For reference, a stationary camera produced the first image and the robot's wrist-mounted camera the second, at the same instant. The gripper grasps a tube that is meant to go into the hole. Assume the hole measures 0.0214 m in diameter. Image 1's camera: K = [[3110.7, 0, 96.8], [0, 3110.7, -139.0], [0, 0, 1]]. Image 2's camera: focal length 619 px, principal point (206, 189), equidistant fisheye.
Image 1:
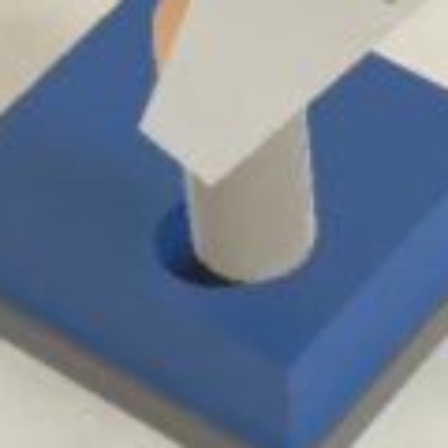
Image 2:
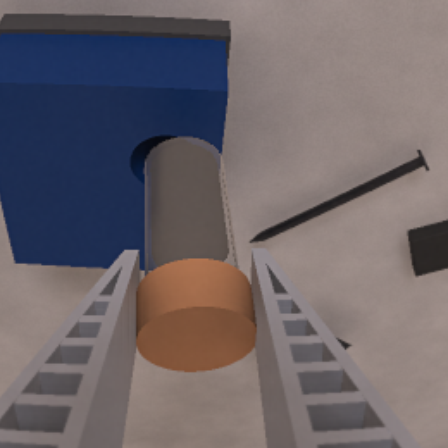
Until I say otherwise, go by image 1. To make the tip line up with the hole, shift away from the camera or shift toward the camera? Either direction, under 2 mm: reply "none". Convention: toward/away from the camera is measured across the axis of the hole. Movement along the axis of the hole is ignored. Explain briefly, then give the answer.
Image 1: tip at (254, 235), hole at (215, 240)
Image 2: tip at (183, 165), hole at (166, 163)
Let g be the gap along the axis, d the offset away from image 1's camera, and s the offset to the right in image 1
s ≈ 6.6 mm
In image 1 it looks 0.5 mm out along the axis: 0.65 g + 0.76 d - 0.01 s = 0.5
In image 2 it looks 4.6 mm across the axis (right is positive): -0.77 d - 0.64 s = 4.6
Solving: g = 14.3 mm, d = -11.5 mm
=> Away
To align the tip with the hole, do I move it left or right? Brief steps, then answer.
Tip at (254, 235), hole at (215, 240)
Gap along the axis ≈ 14.3 mm
Pushed straight in, it lands at (256, 289)
Its miss has a component of 38.3 px right
Scale that way ≈ 5.79 px/mm
Offset = 38.3 / 5.79 = 6.6 mm
=> Left
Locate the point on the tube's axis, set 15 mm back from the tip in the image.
(248, 179)
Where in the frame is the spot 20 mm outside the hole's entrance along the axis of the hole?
(211, 163)
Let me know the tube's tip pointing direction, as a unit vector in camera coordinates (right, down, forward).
[0.10, 0.69, 0.71]
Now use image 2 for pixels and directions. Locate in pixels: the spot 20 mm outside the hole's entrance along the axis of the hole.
(163, 212)
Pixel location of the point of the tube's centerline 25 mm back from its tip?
(189, 236)
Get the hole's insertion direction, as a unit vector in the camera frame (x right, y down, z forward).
[-0.01, -0.69, 0.73]
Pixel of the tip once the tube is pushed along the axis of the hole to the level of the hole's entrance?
(184, 131)
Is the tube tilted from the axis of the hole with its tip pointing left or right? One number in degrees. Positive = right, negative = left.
-4
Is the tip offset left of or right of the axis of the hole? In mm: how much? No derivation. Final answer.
Right, 4.8 mm
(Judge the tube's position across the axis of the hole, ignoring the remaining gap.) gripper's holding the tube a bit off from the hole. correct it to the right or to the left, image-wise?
to the left
